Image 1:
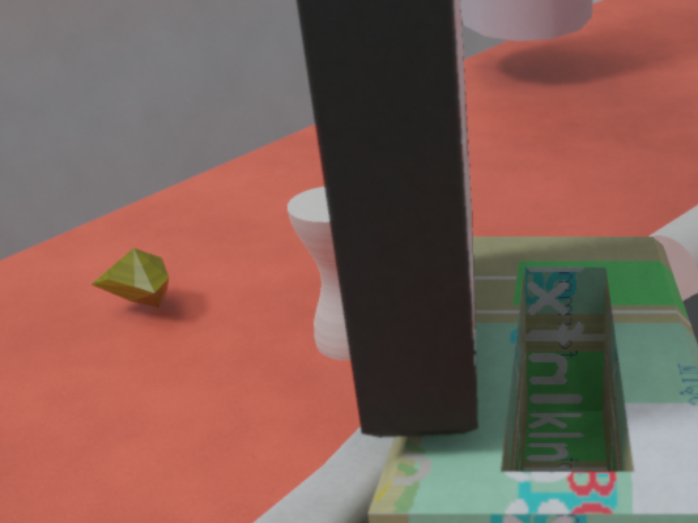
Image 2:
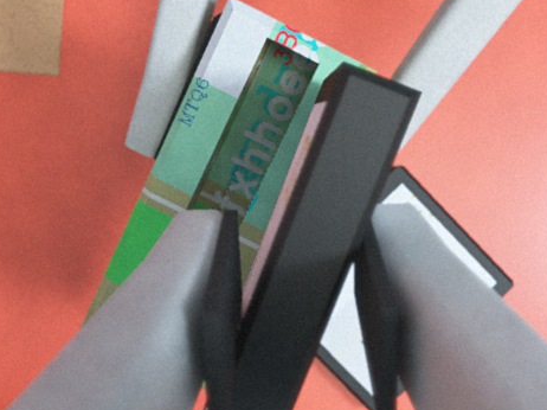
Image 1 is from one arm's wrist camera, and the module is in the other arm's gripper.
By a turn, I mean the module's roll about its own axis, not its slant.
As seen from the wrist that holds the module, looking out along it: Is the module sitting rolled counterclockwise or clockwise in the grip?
clockwise
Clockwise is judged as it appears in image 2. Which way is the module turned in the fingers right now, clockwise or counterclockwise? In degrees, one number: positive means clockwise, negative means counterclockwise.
23
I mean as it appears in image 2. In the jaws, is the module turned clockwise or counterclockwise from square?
clockwise
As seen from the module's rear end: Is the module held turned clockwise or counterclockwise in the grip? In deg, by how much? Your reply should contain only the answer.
clockwise, 23°
